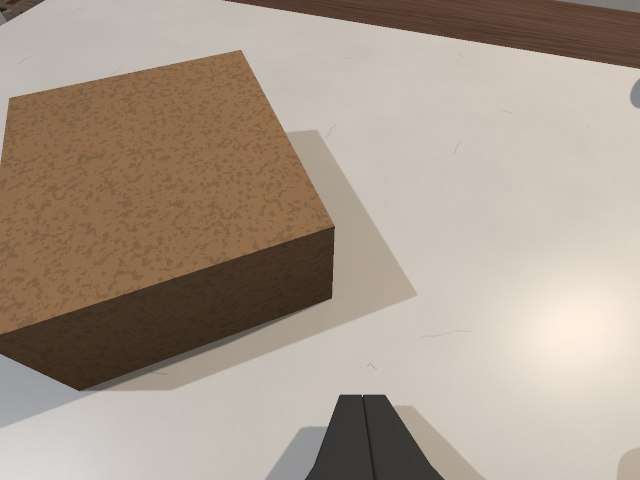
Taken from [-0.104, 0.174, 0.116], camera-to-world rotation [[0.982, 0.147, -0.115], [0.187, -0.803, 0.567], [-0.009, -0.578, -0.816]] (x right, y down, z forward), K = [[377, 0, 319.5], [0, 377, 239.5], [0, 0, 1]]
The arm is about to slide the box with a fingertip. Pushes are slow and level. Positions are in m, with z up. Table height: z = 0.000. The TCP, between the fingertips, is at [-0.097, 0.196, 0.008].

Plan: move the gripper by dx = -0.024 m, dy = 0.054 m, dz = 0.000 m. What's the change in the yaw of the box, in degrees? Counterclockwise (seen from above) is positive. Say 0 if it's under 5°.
15

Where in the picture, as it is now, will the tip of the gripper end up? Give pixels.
[314, 238]

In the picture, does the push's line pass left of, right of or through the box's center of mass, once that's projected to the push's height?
Right of it
